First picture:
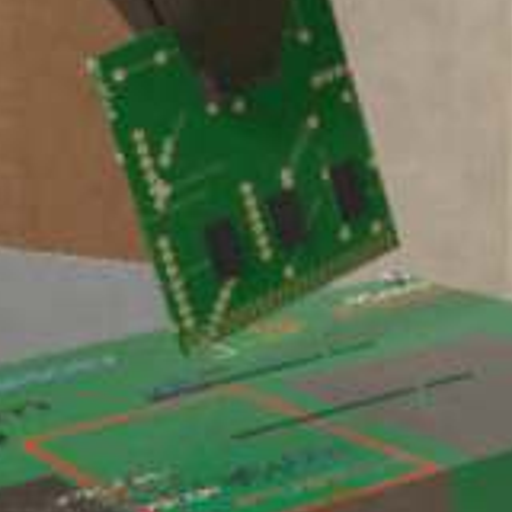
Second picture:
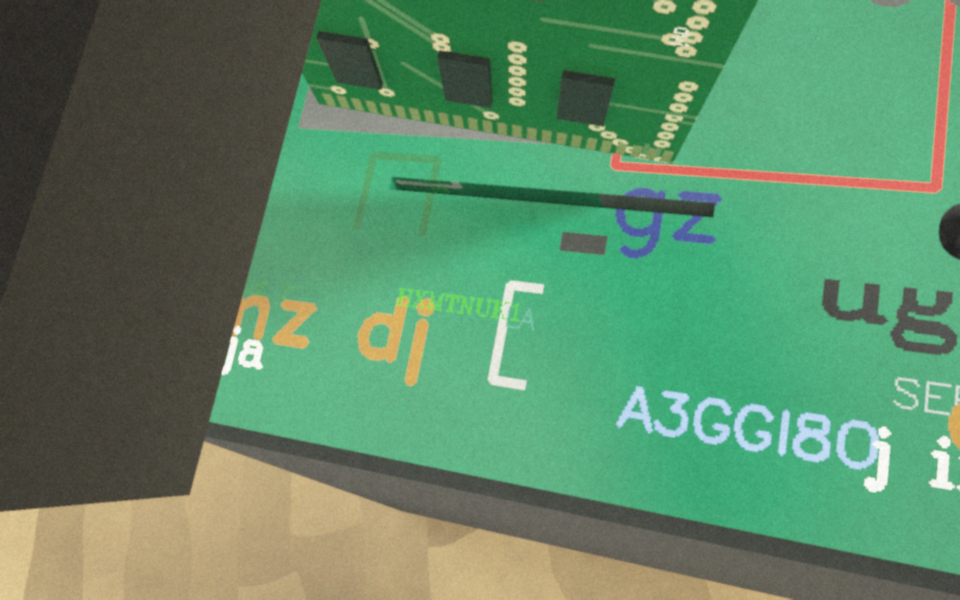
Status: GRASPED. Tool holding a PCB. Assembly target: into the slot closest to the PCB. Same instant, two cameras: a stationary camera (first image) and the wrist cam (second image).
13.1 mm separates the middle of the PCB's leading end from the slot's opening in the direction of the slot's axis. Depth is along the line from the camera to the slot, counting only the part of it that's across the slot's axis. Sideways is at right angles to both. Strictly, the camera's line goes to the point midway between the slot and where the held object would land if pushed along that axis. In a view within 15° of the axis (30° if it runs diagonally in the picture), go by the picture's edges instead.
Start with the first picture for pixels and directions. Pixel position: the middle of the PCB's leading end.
(295, 300)
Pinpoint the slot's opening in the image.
(266, 370)
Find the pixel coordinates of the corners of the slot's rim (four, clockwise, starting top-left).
(145, 398), (372, 342), (378, 344), (151, 401)
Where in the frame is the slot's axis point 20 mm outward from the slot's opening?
(257, 264)
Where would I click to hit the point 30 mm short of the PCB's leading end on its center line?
(249, 148)
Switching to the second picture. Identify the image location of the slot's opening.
(541, 195)
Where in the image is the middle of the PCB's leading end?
(493, 128)
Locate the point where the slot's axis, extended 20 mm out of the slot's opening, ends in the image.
(510, 136)
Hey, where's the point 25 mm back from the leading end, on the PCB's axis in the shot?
(487, 28)
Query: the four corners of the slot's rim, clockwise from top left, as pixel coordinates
(391, 176), (715, 202), (713, 217), (388, 189)
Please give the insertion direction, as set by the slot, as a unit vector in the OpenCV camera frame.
[0.27, 0.25, 0.93]
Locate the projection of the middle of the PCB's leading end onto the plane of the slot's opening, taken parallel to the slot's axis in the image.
(515, 167)
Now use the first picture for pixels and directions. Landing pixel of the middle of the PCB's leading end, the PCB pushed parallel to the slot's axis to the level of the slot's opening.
(300, 369)
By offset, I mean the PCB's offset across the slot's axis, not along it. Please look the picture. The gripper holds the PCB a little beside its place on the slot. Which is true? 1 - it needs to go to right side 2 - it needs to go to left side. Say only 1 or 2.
2
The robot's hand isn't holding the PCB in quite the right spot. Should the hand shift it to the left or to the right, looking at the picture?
It should shift it to the left.
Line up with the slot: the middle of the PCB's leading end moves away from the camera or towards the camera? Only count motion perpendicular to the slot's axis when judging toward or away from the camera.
Away
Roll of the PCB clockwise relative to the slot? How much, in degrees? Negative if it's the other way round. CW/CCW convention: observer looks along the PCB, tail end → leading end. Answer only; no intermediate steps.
0
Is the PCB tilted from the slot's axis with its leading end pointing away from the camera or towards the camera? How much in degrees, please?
Away, 7 deg
